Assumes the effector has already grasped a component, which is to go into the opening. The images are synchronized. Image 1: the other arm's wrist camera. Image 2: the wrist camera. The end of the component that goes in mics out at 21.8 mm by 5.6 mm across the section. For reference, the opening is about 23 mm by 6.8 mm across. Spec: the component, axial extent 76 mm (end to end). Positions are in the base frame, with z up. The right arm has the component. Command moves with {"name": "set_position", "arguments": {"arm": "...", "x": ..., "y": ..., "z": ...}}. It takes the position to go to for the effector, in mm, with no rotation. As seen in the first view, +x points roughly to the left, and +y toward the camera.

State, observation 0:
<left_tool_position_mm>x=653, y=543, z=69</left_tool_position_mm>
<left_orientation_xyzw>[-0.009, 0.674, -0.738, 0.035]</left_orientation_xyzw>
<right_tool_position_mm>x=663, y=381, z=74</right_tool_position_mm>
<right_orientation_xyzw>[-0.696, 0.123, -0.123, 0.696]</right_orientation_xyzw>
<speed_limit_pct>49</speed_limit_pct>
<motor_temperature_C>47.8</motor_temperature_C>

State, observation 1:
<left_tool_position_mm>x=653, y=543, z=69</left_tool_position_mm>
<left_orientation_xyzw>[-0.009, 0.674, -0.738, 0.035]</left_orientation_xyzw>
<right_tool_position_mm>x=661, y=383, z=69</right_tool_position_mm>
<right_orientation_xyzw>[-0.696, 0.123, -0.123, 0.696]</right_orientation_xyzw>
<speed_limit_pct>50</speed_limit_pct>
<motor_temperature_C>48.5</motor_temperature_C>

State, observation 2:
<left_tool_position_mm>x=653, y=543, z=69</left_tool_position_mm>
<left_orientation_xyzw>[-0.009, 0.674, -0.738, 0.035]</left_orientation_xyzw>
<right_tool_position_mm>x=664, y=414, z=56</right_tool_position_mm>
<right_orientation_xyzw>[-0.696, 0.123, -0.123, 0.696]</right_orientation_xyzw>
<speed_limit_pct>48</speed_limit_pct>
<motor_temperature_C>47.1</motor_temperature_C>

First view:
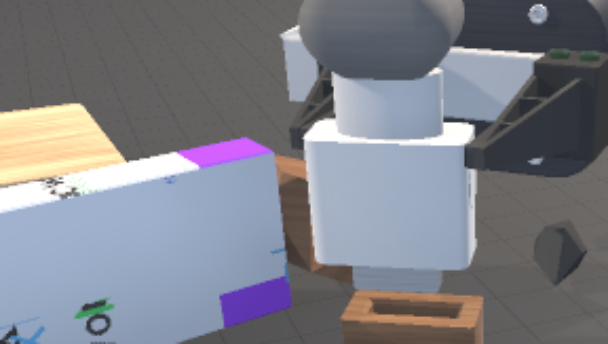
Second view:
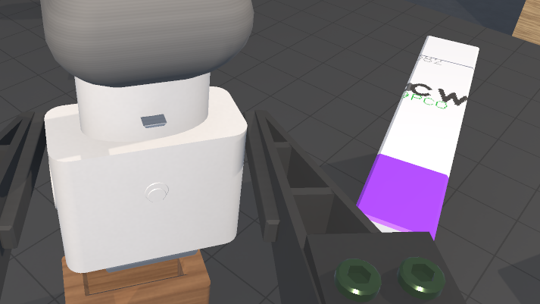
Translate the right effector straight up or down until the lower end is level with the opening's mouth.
{"name": "set_position", "arguments": {"arm": "right", "x": 664, "y": 414, "z": 51}}
